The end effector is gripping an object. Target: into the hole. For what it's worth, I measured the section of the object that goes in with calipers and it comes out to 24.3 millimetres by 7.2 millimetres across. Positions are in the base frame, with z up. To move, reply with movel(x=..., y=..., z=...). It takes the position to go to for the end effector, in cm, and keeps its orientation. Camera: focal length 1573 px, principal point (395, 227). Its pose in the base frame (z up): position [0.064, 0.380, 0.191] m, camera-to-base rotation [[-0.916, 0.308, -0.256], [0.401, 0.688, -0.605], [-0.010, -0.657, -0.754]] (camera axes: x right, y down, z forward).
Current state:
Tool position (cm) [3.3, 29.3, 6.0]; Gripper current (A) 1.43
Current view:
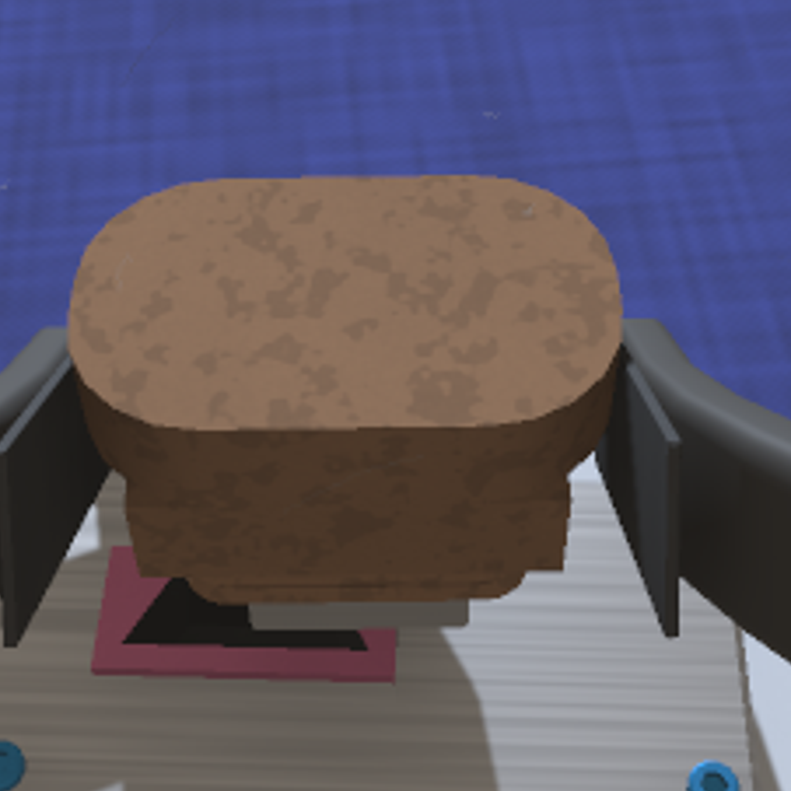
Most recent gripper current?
1.43 A

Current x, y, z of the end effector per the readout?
[3.3, 29.3, 6.0]
